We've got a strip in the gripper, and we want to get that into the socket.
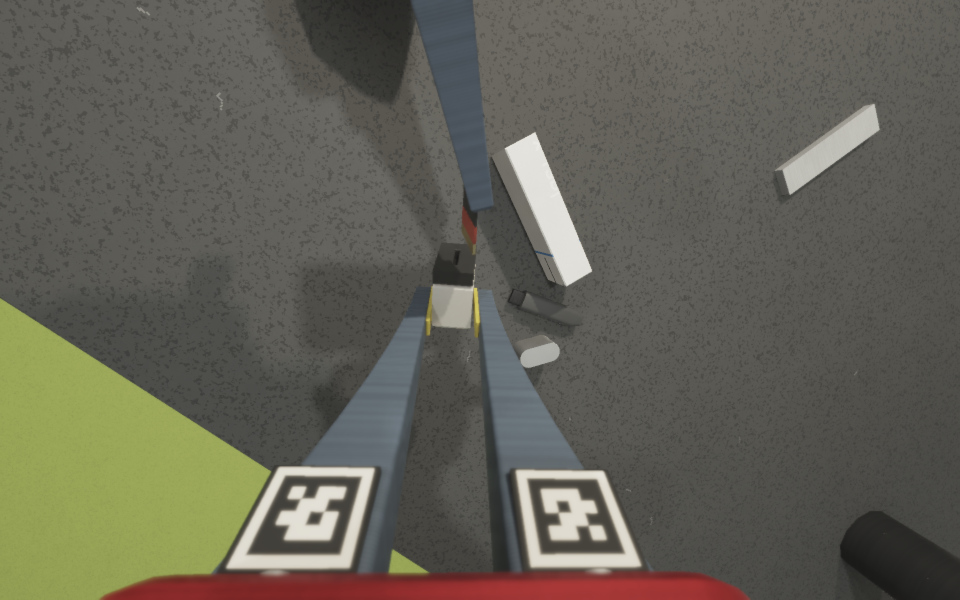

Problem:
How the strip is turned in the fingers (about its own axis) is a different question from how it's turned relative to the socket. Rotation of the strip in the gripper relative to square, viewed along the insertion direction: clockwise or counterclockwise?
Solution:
Counterclockwise
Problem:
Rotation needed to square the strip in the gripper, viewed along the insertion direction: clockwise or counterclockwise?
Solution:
Clockwise
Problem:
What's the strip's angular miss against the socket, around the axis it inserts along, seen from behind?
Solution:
20 degrees counterclockwise
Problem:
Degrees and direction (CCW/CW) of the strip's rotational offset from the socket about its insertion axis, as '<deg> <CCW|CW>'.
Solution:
20 CCW
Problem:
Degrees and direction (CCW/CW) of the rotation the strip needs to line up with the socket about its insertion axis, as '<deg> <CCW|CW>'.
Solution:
20 CW
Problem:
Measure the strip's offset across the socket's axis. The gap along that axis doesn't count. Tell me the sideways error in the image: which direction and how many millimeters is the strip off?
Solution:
Right, 3.8 mm
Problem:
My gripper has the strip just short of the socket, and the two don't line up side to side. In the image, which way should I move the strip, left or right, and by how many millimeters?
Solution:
Left, 3.8 mm
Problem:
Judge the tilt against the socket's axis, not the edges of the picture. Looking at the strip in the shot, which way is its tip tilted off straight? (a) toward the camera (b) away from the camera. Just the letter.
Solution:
b
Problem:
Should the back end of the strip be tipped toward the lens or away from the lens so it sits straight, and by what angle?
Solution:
Away from the lens, 15°
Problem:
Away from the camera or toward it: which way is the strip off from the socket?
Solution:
toward
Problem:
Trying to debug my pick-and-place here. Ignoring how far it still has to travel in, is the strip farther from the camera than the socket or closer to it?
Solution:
Closer
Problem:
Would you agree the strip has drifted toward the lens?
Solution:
Yes
